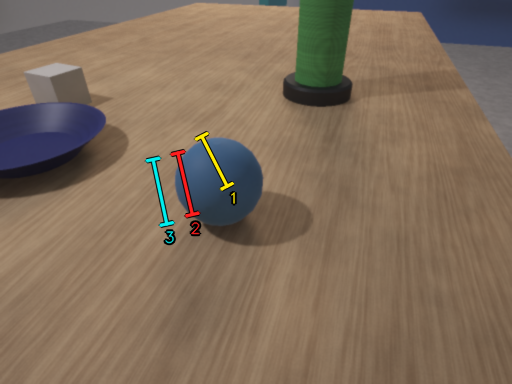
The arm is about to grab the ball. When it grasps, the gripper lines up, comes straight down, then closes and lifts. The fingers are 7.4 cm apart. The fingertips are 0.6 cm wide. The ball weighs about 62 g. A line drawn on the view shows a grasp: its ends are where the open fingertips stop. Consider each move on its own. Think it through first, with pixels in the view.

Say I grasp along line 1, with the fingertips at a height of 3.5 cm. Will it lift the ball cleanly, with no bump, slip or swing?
Open fingertips: (201, 136) and (227, 186)
Way in: a finger hits the ball at (225, 161).
Answer: No.

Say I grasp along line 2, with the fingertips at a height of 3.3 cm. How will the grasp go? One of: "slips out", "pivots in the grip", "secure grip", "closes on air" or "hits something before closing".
Open fingertips: (177, 152) and (192, 214)
Way in: clear.
The fingers overlap it by 1.7 cm from their tips.
They meet a corner or a slope.
That's too steep for friction to hold.
Answer: slips out
